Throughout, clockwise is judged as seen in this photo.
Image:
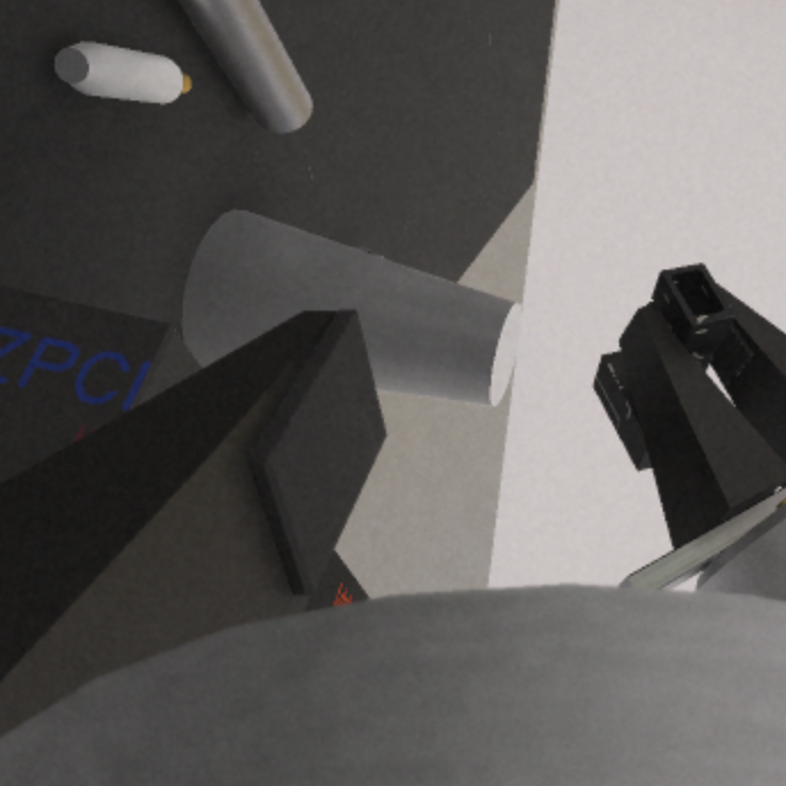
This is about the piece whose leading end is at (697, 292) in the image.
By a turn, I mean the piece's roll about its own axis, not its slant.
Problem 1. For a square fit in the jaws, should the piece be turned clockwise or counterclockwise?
counterclockwise

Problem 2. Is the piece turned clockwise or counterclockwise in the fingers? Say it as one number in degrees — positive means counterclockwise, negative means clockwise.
-12
